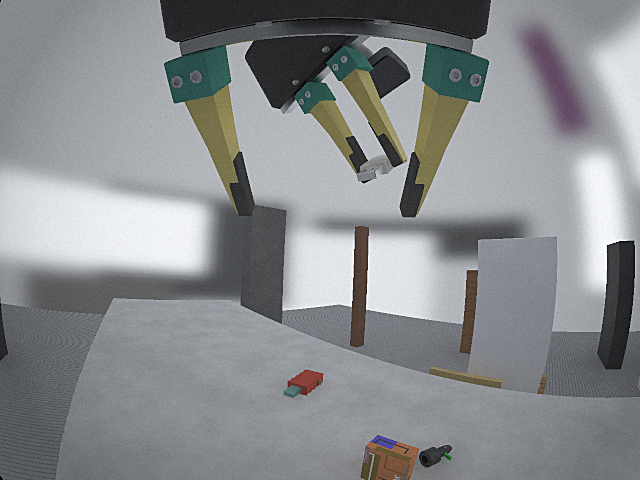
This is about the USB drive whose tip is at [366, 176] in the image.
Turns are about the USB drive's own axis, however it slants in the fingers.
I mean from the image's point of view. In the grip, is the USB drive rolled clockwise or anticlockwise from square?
Clockwise

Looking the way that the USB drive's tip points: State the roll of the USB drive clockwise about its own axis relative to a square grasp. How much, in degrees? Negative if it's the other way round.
-17
